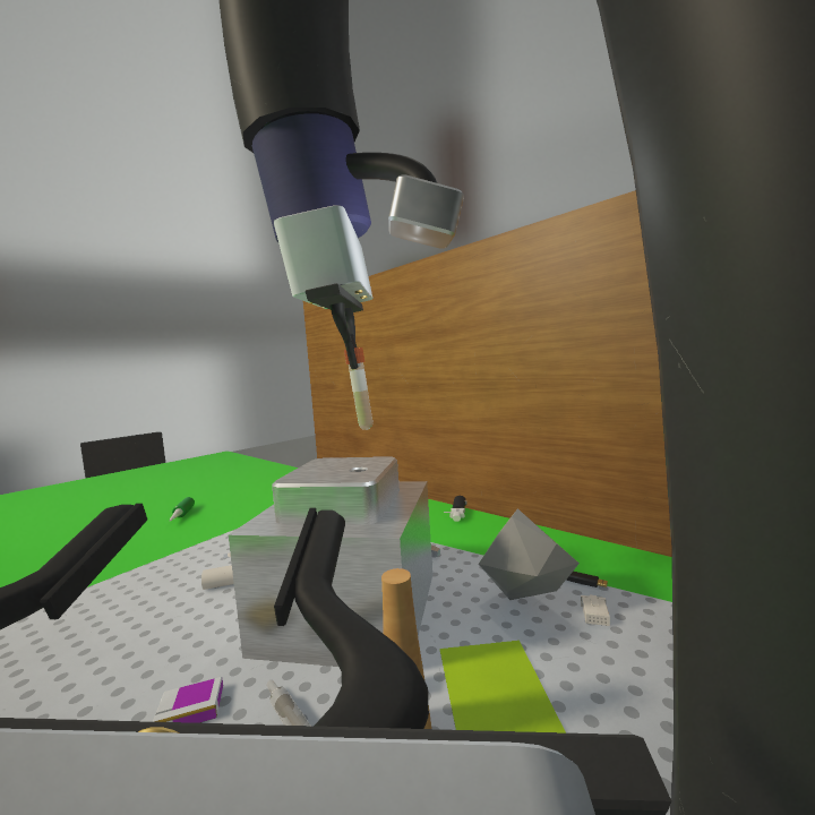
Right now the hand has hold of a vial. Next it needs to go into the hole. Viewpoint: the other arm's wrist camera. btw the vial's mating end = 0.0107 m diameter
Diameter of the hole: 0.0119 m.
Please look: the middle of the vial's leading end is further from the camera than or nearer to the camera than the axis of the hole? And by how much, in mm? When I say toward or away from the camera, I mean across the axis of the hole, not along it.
Unclear from this view: somewhere between 13 mm nearer and 1 mm further. A closer look or another angle would help.
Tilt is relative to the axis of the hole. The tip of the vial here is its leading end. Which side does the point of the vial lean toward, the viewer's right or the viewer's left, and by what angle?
The viewer's right, 5°
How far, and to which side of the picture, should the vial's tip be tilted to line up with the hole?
5° to the left
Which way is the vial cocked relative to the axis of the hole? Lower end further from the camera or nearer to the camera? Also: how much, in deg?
Further, 4°
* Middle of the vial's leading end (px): (366, 429)
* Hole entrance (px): (358, 469)
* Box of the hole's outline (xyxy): [350, 467, 366, 471]
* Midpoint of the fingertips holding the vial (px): (356, 367)
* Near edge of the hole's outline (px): (358, 471)
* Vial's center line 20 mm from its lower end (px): (362, 402)
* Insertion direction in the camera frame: [0.07, 0.99, 0.10]
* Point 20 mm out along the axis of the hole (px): (356, 443)
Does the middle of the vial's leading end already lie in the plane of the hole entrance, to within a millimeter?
No
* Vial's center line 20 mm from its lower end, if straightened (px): (364, 402)
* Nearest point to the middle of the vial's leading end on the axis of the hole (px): (355, 429)
